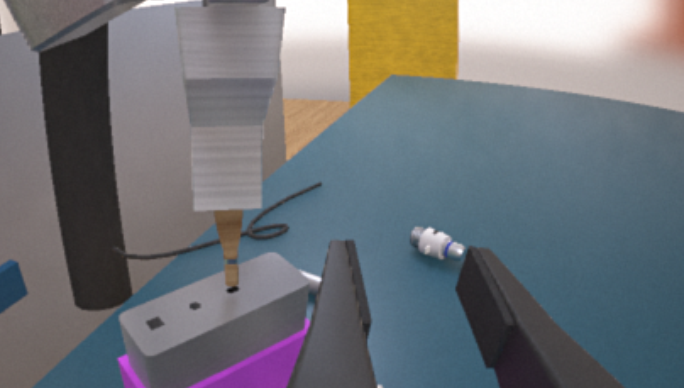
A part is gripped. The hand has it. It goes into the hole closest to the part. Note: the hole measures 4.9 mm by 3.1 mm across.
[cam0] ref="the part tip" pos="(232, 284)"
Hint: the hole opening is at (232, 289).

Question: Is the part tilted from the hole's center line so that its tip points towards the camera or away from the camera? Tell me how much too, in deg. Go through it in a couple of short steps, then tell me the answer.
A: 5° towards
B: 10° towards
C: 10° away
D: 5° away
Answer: If it were straight, the part would be seen about 51° from end-on
It's seen about 61° from end-on
Its rear end leans 61 - 51 = 10° away from the camera, so its tip points towards the camera
Answer: B
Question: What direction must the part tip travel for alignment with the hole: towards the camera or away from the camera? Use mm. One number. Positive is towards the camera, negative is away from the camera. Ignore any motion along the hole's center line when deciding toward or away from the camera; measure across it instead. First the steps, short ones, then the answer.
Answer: Tip at (232, 284), hole at (232, 289)
Gap along the axis ≈ 2.4 mm
Pushed straight in, it lands at (232, 289)
Its miss has a component of 0.0 px away from the camera
Scale that way ≈ 1.88 px/mm
Offset = 0.0 / 1.88 = 0.0 mm
Answer: 0.0
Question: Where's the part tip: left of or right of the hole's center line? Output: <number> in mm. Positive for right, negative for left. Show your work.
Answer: Tip at (232, 284), hole at (232, 289)
Gap along the axis ≈ 2.4 mm
Pushed straight in, it lands at (232, 289)
Its miss has a component of 0.3 px left
Scale that way ≈ 2.93 px/mm
Offset = 0.3 / 2.93 = 0.1 mm
Answer: -0.1
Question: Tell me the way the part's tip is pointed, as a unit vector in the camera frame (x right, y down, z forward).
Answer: [0.02, 0.89, 0.45]
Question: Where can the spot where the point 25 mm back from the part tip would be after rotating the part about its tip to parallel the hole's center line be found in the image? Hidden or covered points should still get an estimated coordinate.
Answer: (231, 221)
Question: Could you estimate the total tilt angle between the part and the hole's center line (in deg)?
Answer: 10°
